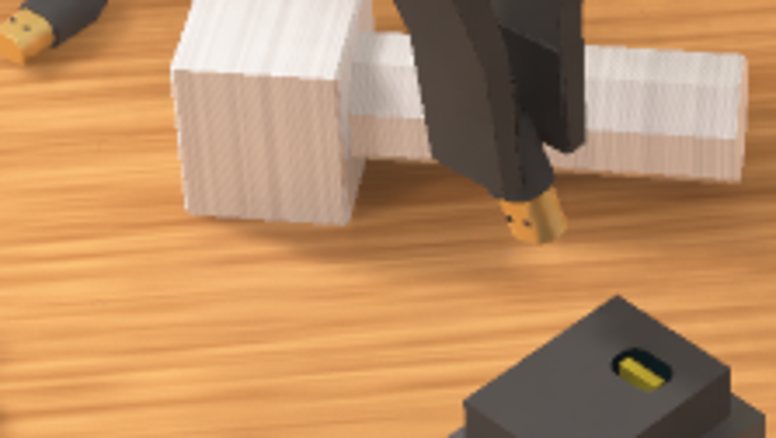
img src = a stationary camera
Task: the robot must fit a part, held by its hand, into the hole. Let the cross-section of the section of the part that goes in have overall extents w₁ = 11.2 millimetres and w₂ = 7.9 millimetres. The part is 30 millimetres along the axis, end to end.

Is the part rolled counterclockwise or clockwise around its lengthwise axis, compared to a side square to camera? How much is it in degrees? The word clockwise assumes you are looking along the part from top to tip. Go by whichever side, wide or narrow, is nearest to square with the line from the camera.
33° counterclockwise

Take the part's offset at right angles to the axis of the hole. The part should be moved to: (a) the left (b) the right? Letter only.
b

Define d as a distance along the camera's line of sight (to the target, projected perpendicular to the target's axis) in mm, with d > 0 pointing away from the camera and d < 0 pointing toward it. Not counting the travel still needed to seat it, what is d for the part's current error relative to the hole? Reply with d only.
27.8

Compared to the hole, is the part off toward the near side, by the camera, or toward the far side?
Toward the far side, 27.8 mm.

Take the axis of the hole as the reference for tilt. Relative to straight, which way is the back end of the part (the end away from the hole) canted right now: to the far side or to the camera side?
Far side

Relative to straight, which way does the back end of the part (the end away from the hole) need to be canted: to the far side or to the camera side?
Camera side
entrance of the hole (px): (641, 369)
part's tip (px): (540, 230)
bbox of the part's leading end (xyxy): [514, 215, 568, 244]
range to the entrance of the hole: 70.0 cm
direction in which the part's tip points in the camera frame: [0.35, 0.84, 0.40]
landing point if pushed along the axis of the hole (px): (542, 271)
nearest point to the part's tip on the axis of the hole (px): (640, 327)
